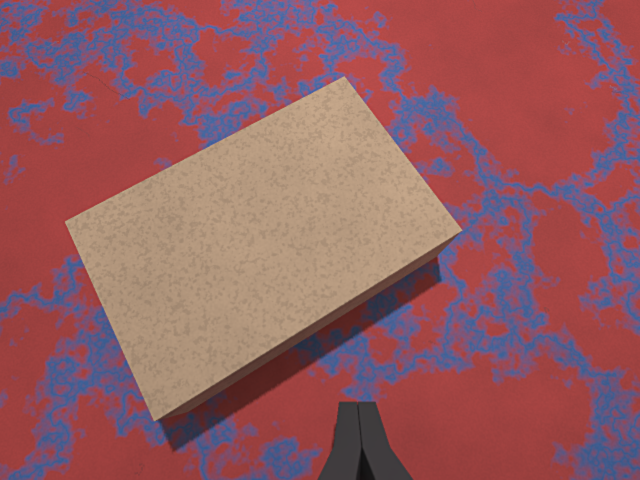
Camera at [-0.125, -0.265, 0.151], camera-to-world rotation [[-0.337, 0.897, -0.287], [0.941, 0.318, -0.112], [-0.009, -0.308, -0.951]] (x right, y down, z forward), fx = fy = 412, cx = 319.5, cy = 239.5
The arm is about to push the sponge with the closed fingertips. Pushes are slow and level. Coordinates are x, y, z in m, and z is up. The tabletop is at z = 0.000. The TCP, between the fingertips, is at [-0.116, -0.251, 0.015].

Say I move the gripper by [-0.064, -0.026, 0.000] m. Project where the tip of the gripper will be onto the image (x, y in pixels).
[342, 208]

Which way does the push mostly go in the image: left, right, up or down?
up

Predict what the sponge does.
It slides, and turns counterclockwise by about 30° (seen from above).
